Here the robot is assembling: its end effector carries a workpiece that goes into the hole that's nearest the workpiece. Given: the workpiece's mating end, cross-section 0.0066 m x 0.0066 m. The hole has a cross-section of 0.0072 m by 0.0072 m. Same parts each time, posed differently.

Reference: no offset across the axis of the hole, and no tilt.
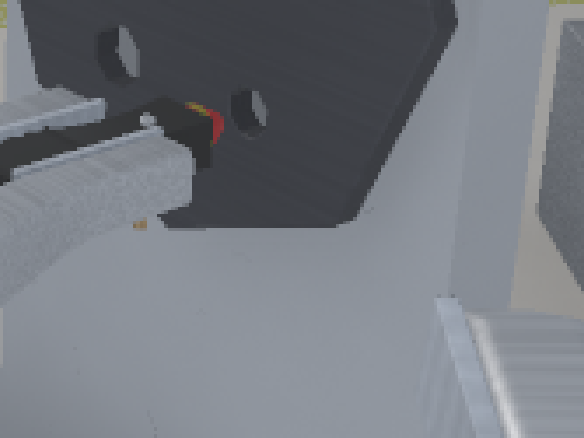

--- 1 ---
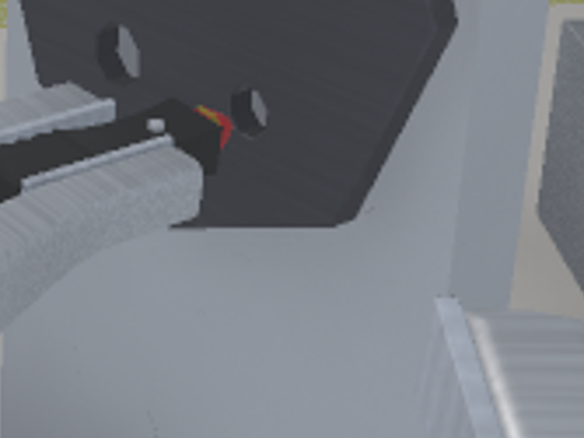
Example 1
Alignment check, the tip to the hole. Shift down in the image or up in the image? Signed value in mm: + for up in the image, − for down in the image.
1
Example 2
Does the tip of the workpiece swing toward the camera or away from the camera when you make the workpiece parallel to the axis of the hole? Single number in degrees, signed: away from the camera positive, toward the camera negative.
0
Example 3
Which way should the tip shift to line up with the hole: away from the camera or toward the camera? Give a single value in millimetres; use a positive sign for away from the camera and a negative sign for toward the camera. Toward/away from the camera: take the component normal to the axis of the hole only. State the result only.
1
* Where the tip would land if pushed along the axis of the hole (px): (254, 116)

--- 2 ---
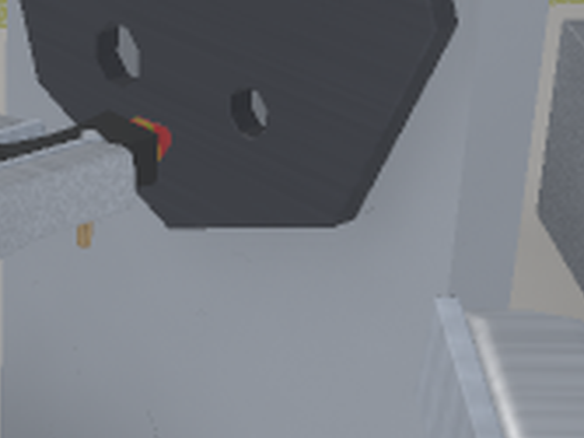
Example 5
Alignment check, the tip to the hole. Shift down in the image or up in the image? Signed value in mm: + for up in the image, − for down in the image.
0
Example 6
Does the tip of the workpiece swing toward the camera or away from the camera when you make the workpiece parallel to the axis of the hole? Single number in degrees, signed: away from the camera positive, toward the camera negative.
0
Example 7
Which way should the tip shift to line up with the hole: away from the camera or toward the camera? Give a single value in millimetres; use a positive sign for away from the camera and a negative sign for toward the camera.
0
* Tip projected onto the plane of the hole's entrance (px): (247, 110)

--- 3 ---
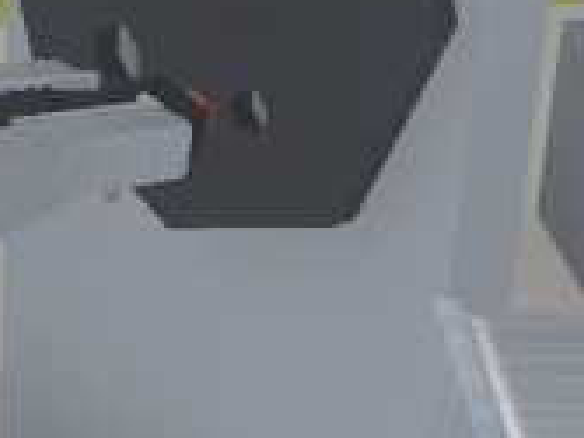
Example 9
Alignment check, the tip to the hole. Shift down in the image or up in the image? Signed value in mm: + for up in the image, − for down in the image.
-2
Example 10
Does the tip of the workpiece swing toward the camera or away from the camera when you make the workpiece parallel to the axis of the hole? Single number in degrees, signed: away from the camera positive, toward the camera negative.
-4
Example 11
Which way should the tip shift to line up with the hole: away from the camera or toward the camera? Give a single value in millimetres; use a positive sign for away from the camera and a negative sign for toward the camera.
0
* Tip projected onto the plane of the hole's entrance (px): (245, 100)

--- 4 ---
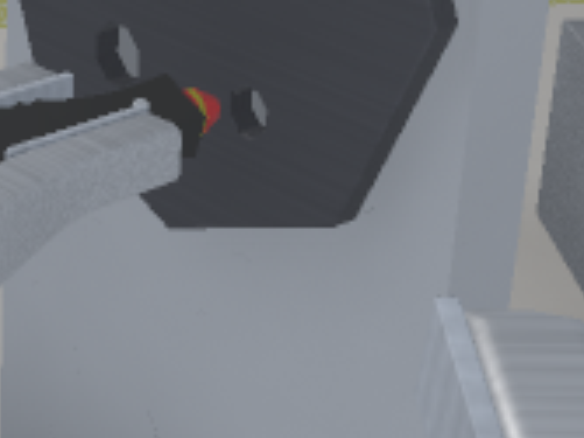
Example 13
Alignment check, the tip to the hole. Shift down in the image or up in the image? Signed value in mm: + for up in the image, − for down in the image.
-2
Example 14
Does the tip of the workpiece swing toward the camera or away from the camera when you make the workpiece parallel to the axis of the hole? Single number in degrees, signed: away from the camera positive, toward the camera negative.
7
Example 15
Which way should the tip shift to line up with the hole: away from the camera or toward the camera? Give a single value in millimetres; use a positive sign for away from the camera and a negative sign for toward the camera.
-1
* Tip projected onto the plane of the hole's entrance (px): (238, 99)
